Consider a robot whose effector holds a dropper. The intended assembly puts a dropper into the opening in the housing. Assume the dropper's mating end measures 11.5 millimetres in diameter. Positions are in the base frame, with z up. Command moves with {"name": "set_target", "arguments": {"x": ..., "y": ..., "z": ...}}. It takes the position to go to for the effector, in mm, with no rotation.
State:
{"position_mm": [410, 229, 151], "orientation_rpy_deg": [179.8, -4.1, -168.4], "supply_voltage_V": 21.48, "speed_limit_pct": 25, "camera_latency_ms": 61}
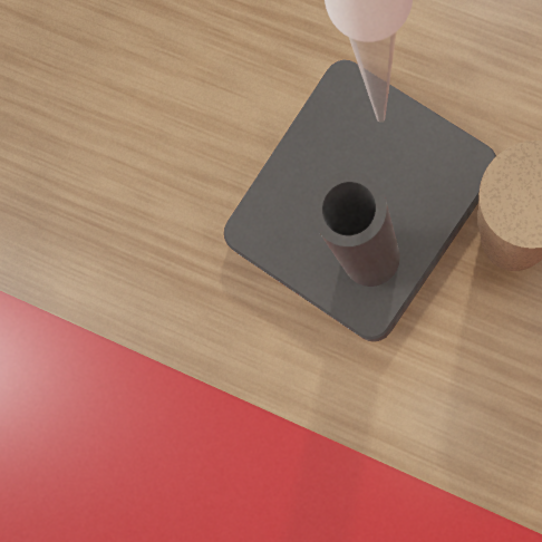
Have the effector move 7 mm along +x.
{"name": "set_target", "arguments": {"x": 417, "y": 229, "z": 151}}
